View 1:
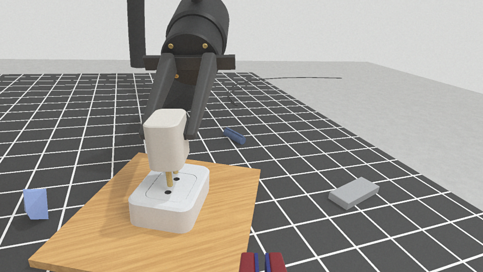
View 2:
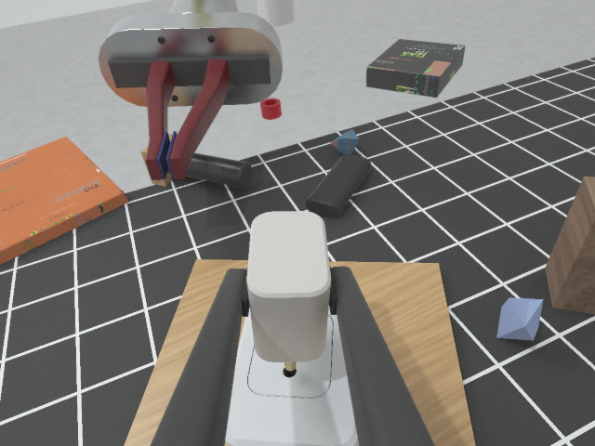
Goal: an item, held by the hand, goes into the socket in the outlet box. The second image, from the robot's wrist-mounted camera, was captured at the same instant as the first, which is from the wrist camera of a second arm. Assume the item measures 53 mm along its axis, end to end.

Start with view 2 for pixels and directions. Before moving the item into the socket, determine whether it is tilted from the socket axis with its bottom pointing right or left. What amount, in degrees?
4.7 degrees left
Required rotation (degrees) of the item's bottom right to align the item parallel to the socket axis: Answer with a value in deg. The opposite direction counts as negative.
4.7
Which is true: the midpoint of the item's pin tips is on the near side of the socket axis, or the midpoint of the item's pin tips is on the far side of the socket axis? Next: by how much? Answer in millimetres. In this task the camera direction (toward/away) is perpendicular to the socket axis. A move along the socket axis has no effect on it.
0.9 mm to the near side
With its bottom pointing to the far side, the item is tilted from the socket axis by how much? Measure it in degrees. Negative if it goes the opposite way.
1.2
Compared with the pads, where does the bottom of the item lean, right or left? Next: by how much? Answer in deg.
0.0 degrees
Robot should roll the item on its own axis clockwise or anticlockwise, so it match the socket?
clockwise
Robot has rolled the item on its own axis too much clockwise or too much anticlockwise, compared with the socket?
anticlockwise
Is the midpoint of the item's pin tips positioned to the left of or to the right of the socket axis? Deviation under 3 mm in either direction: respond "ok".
ok
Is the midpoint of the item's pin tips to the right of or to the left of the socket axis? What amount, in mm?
0.6 mm left
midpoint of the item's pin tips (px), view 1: (173, 179)
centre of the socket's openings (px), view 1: (172, 185)
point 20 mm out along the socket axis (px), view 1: (171, 163)
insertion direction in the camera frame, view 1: [-0.07, 0.91, 0.41]
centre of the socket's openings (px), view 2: (292, 349)
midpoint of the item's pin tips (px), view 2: (290, 344)
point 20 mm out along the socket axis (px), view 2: (287, 319)
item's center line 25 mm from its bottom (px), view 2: (289, 304)
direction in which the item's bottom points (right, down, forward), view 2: [0.00, 0.75, 0.66]
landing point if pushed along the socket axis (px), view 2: (291, 351)
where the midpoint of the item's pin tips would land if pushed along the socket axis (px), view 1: (173, 184)
